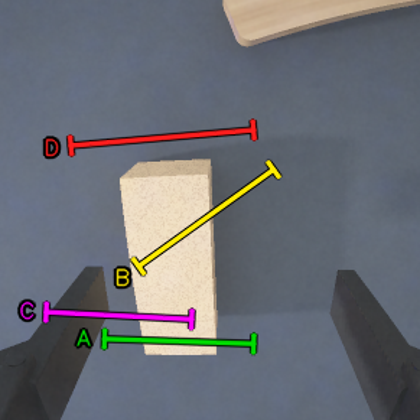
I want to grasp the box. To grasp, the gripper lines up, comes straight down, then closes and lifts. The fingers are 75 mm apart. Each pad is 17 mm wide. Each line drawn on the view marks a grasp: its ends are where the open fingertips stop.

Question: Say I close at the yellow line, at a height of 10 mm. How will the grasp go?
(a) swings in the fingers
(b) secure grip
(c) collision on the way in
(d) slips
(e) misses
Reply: c
